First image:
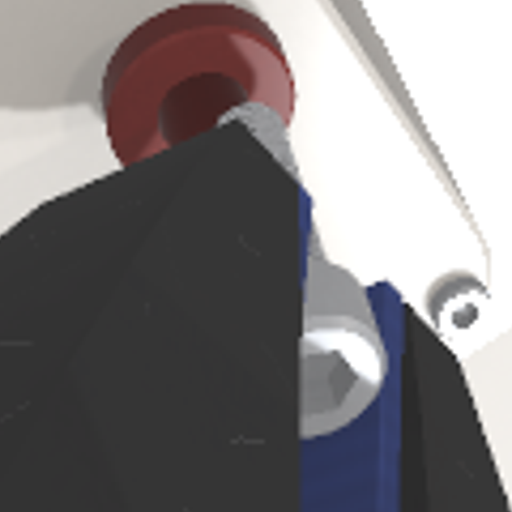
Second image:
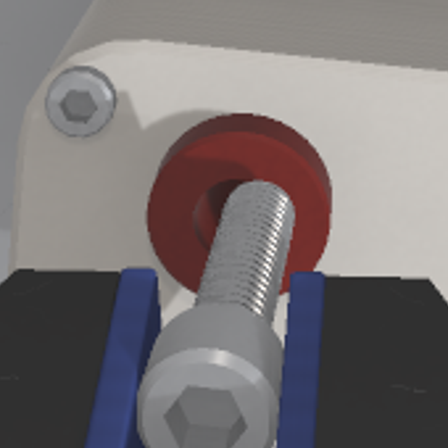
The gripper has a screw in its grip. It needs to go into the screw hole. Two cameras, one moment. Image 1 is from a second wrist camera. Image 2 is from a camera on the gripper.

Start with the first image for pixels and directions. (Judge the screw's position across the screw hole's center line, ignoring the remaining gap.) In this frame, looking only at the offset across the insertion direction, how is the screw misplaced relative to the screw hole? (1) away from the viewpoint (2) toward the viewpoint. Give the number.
1

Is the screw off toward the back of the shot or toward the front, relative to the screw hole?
Toward the back

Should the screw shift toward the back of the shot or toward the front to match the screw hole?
Toward the front

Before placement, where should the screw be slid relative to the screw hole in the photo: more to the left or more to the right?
It should be slid more to the left.

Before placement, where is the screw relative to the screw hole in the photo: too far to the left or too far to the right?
It's too far to the right.

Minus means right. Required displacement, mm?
2.9 mm

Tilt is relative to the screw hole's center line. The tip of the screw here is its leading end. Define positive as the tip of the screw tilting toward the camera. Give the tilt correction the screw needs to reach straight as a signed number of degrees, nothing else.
2

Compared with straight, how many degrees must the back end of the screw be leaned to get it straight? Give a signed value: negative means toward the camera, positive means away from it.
+2°

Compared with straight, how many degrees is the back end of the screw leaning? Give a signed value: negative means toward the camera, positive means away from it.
-2°

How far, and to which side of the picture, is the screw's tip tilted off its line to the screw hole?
2° to the right

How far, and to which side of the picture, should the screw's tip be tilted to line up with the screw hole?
2° to the left

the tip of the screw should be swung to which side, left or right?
left
